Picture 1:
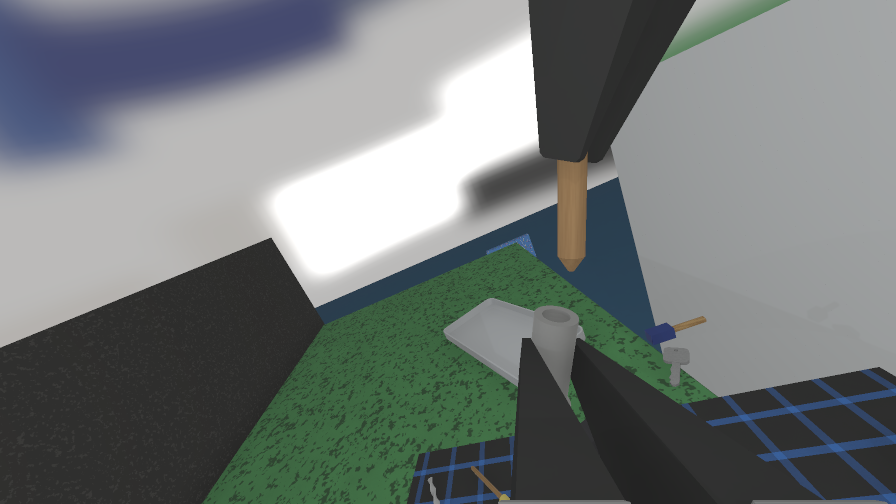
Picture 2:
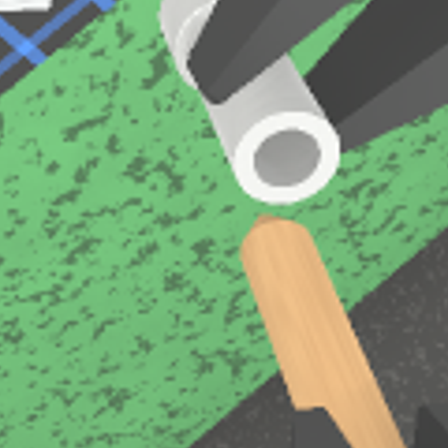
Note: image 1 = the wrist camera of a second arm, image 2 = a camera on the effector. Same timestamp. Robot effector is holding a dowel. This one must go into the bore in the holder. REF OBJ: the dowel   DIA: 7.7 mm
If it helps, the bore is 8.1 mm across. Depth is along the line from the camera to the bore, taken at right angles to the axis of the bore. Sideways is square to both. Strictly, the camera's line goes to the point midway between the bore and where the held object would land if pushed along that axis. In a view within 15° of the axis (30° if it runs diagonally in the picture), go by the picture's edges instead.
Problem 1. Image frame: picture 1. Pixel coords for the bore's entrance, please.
(556, 315)
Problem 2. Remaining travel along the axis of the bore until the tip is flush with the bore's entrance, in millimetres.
12.8 mm
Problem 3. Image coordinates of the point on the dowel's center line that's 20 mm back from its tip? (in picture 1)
(571, 202)
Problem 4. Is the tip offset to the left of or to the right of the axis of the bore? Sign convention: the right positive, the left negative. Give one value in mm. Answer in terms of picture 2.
-5.3
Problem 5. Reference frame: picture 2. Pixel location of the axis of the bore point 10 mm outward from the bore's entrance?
(310, 204)
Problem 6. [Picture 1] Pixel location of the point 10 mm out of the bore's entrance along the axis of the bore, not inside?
(559, 284)
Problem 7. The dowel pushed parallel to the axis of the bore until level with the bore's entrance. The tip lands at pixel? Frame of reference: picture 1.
(565, 309)
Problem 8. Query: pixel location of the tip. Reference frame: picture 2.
(264, 220)
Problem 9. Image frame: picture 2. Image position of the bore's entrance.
(287, 158)
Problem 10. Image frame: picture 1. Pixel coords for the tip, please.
(571, 270)
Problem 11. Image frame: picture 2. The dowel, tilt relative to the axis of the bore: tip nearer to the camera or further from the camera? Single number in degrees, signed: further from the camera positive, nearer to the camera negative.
-6
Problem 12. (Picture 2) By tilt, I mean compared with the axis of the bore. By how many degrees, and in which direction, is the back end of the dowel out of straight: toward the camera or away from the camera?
6°, away from the camera
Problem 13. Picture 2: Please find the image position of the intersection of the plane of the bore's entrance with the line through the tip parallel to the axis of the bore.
(237, 160)
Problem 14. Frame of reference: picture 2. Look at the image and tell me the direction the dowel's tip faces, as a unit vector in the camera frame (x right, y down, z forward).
[-0.08, -0.56, 0.82]
